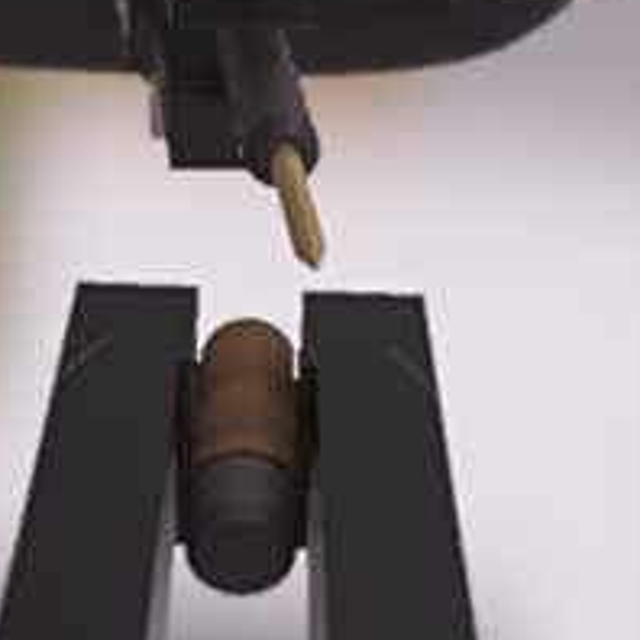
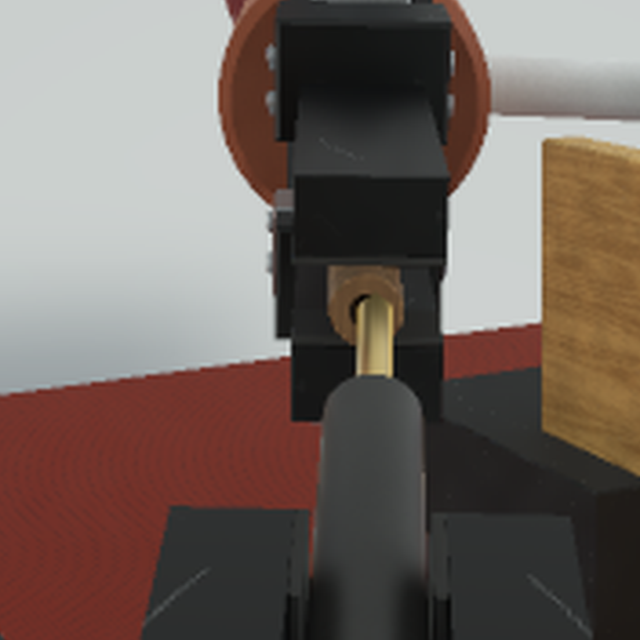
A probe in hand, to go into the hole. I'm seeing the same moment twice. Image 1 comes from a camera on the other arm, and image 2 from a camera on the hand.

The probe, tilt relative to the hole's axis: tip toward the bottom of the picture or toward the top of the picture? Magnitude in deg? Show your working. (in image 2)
Tip at [375, 294]
50 mm back along its center line: [371, 462]
If it were straight, that would be at [385, 415]
The difference has a component of 47.9 px toward the bottom of the picture
At about 9.1 px/mm, that's 47.9 / 9.1 = 5.3 mm
Its back end leans asin(5.3 / 50) = 6° that way, so its tip points toward the top of the picture
Answer: Up, 6°
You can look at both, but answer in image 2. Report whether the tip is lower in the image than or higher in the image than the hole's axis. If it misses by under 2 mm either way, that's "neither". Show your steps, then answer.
Tip at [375, 294], hole at [366, 311]
Gap along the axis ≈ 20.4 mm
Pushed straight in, it lands at [372, 257]
Its miss has a component of 54.4 px toward the top of the picture
Scale that way ≈ 7.13 px/mm
Offset = 54.4 / 7.13 = 7.6 mm
Answer: Higher
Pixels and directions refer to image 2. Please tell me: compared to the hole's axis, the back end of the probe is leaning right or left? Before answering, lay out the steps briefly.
Tip at [375, 294]
50 mm back along its center line: [371, 462]
If it were straight, that would be at [385, 415]
The difference has a component of 14.3 px left
At about 9.58 px/mm, that's 14.3 / 9.58 = 1.5 mm
Its back end leans asin(1.5 / 50) = 2° that way, so its tip points right
Answer: Left
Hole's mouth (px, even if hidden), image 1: [248, 357]
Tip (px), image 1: [316, 271]
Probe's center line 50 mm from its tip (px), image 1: [273, 124]
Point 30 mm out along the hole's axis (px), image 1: [252, 238]
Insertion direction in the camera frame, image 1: [-0.01, 0.47, -0.88]
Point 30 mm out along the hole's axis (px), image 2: [370, 374]
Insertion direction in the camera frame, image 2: [-0.03, -0.38, 0.92]
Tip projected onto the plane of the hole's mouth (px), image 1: [319, 355]
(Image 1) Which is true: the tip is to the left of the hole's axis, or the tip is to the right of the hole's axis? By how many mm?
Right, 7.7 mm
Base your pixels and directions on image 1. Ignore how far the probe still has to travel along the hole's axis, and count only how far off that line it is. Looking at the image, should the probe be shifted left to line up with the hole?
Yes
